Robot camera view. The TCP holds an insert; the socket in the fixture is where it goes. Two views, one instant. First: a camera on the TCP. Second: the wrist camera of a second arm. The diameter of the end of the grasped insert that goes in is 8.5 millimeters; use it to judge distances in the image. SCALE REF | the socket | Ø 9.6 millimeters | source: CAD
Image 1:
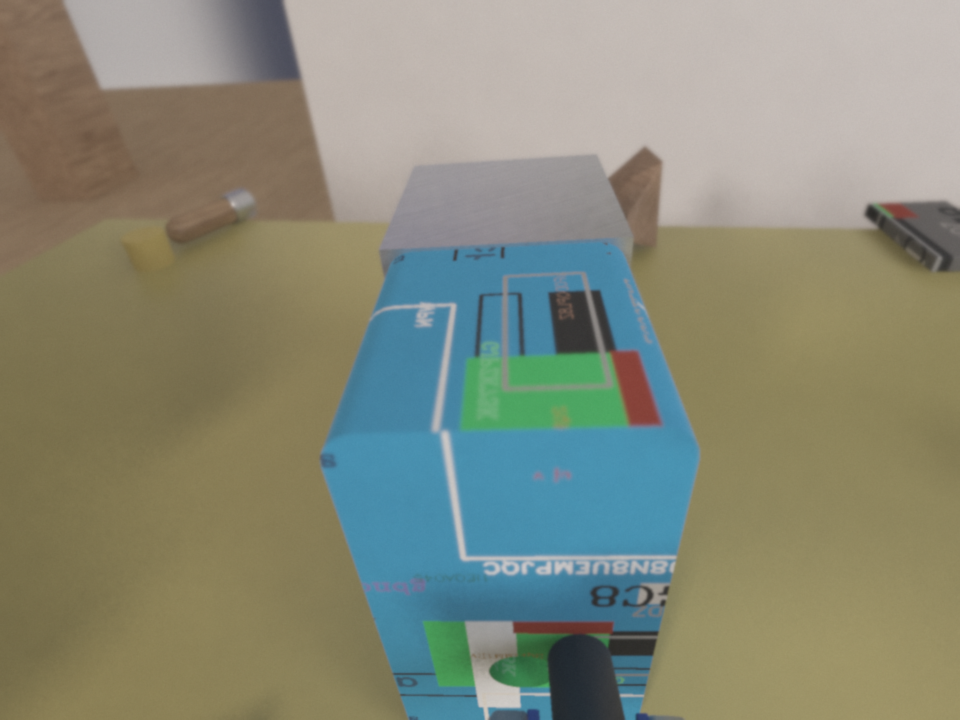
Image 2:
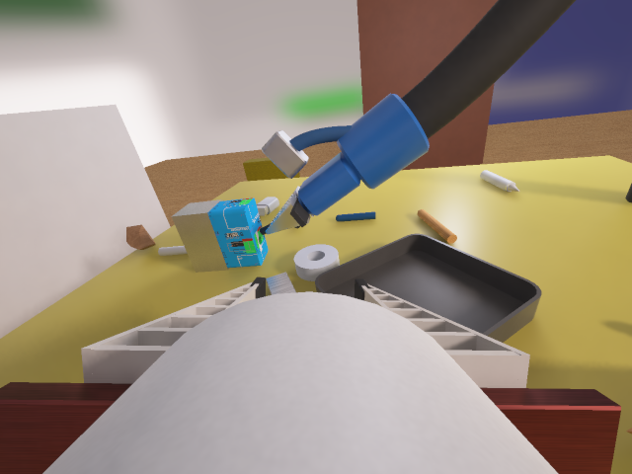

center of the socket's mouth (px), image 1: (522, 672)
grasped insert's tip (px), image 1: (579, 660)
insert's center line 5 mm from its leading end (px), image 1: (584, 691)
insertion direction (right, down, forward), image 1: [0.04, -0.60, 0.80]
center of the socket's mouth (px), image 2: (260, 240)
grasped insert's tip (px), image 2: (261, 231)
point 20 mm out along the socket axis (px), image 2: (276, 239)
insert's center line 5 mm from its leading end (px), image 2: (265, 230)
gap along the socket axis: 1.7 mm
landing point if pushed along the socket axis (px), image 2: (260, 232)
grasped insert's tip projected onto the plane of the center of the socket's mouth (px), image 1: (577, 647)

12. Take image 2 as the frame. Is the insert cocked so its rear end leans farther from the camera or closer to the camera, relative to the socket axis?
closer

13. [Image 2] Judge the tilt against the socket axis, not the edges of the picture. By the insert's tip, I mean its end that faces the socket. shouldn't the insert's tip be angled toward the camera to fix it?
yes

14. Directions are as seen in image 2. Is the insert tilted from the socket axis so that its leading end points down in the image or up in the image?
down

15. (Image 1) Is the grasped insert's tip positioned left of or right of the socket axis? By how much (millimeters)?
right, 7.9 mm

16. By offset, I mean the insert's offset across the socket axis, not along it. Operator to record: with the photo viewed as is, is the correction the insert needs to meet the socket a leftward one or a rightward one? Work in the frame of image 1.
Leftward
